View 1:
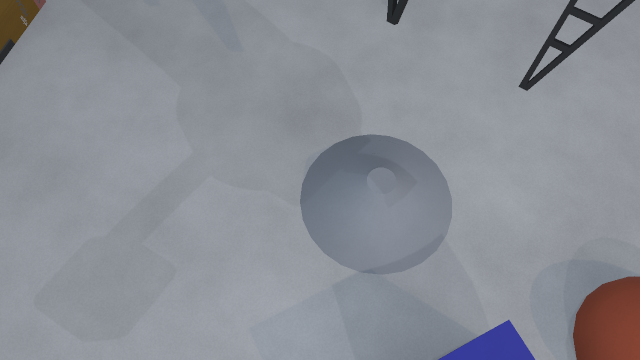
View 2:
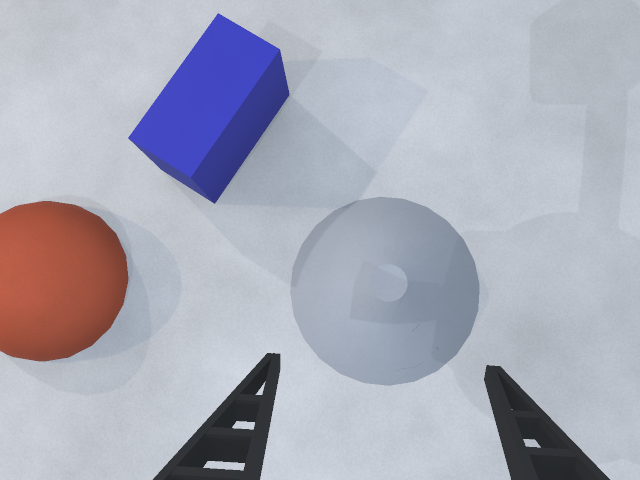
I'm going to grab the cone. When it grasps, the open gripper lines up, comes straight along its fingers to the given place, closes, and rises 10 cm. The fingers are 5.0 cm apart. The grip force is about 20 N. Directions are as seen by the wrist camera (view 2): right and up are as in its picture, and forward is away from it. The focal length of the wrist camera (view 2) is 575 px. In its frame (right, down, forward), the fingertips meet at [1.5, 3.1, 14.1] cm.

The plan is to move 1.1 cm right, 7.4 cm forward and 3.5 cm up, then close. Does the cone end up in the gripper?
No.

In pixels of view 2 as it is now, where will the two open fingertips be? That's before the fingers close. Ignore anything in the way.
[322, 225] and [457, 231]

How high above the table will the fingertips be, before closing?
2.1 cm

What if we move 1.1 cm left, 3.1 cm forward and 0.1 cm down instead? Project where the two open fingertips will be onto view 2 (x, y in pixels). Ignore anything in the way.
[252, 343] and [419, 353]

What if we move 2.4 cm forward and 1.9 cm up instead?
[286, 277] and [461, 286]

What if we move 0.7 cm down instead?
[280, 390] and [485, 402]
